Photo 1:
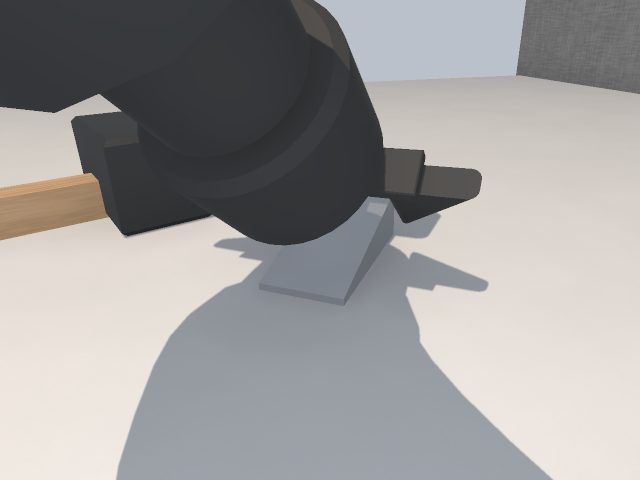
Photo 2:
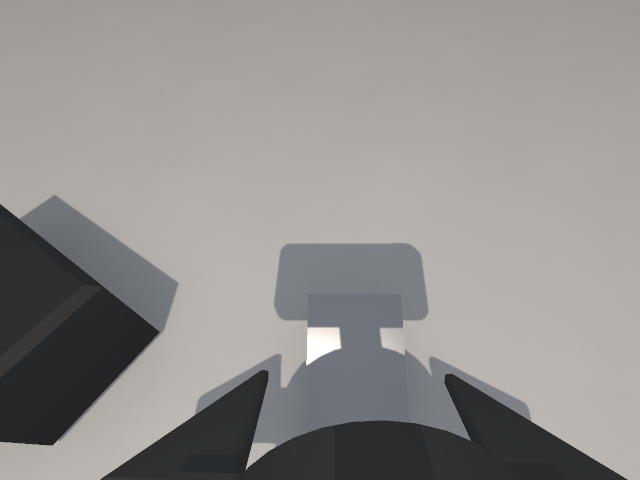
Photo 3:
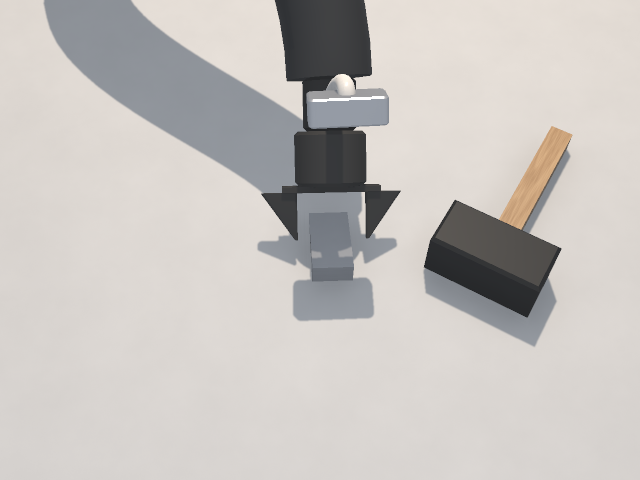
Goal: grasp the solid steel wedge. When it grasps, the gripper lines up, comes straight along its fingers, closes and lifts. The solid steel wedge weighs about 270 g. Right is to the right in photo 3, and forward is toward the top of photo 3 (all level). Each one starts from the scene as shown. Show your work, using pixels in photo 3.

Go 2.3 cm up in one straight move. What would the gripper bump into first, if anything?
Path of the gripper's tip: (331, 239) to (332, 224)
Height above the table: 2.1 cm to 4.5 cm
Nothing is in the way.
Answer: Nothing

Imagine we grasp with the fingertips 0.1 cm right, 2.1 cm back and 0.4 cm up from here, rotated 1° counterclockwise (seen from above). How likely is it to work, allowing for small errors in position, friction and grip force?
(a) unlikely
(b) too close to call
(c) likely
Open fingertips: (299, 258) and (368, 256)
Their height above the table: 2.5 cm
Way in: clear.
Between the pads: nothing. They close 0.3 cm short of it.
Answer: a

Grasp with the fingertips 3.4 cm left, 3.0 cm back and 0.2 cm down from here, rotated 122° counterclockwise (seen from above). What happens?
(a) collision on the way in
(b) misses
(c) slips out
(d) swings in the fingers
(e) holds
Open fingertips: (275, 244) and (313, 293)
Their height above the table: 2.0 cm
Way in: clear.
Between the pads: nothing. They close 1.5 cm short of it.
Answer: b
